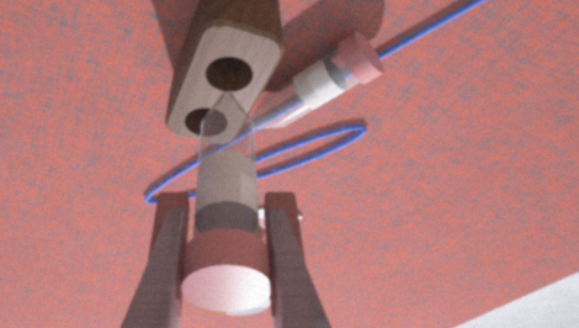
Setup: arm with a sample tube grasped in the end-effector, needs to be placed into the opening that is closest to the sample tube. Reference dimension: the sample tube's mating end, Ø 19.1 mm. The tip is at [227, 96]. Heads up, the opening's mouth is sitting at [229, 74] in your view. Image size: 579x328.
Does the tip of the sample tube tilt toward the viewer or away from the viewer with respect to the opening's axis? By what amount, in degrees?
Away, 5°
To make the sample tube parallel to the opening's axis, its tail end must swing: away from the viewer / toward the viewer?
Away
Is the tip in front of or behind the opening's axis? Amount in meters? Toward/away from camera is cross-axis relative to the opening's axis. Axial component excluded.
In front, 0.0007 m
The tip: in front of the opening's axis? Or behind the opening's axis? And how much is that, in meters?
In front, 0.0007 m
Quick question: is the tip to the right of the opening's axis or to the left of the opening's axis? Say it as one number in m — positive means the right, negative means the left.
-0.0004
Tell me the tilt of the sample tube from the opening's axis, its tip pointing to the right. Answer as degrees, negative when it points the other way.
-1
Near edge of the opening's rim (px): [229, 56]
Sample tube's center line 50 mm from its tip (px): [226, 204]
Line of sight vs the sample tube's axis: 40°
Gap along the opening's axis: 0.0135 m
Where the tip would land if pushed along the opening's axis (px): [228, 73]
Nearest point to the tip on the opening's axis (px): [228, 97]
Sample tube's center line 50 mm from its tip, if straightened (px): [222, 212]
